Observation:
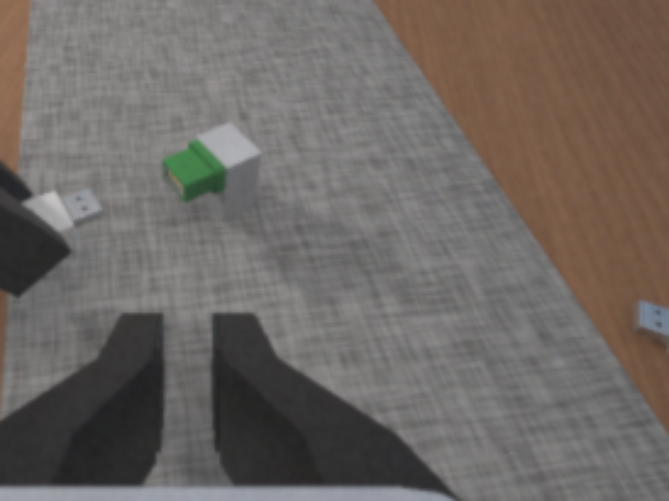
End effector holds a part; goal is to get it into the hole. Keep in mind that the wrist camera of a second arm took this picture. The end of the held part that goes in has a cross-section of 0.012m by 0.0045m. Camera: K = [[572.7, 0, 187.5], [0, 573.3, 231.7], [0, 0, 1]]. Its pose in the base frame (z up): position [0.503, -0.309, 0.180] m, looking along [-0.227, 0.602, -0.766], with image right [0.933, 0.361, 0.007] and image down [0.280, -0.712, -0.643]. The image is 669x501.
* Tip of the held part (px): [97, 202]
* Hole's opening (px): [173, 181]
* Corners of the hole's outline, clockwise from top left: [165, 166], [182, 186], [182, 196], [165, 176]
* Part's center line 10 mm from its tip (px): [71, 212]
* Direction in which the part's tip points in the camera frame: [0.88, -0.36, 0.31]
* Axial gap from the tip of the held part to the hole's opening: 31.2 mm
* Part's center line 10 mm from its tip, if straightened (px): [71, 213]
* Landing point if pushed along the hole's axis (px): [171, 170]
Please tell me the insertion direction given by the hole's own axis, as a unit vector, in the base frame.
[0.59, 0.80, 0.00]
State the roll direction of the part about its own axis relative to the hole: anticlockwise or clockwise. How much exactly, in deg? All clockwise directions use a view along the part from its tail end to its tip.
Can't tell exactly from this view: probably between 12 degrees clockwise and 22 degrees anticlockwise. I'd look again from closer, or from another side.
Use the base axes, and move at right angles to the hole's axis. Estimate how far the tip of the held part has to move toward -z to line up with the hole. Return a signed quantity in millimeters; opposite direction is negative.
4.9
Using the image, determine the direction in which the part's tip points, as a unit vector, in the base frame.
[0.65, 0.76, 0.00]
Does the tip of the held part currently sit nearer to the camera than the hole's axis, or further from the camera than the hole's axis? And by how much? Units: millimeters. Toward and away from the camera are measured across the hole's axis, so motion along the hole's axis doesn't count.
Hard to tell from this view: probably between 8.0 mm nearer and 3.0 mm further. A closer look or another angle would help.
